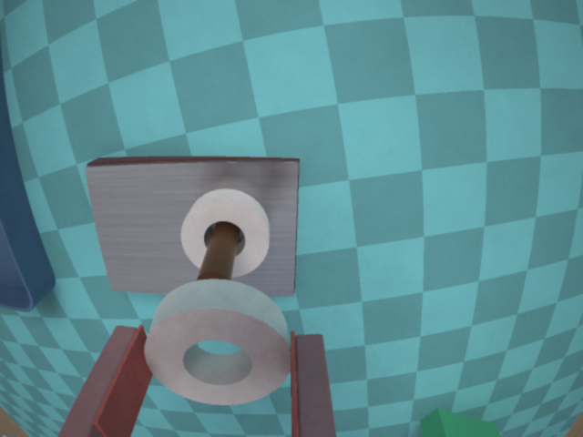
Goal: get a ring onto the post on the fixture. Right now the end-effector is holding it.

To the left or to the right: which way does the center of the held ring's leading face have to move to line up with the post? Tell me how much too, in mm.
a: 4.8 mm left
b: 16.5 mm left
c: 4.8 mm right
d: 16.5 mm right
a

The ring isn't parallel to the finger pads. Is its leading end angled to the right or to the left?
Left

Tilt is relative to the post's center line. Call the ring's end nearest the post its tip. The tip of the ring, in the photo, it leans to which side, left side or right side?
left

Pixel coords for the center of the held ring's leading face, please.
(219, 333)

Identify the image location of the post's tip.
(212, 286)

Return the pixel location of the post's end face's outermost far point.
(210, 299)

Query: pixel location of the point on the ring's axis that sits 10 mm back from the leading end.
(217, 361)

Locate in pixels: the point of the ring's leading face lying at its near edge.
(232, 280)

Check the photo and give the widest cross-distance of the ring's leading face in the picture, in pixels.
133 px

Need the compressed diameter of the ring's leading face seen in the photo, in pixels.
95 px

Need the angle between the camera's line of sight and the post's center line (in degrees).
37 degrees

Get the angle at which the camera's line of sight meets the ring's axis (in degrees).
44 degrees

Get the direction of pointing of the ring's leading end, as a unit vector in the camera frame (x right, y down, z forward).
[-0.11, -0.40, 0.91]

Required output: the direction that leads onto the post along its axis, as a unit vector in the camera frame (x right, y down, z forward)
[-0.05, -0.40, 0.92]

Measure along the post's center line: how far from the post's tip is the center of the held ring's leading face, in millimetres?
20.3 mm

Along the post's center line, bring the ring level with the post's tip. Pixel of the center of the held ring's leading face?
(227, 288)

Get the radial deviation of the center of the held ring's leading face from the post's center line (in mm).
4.8 mm
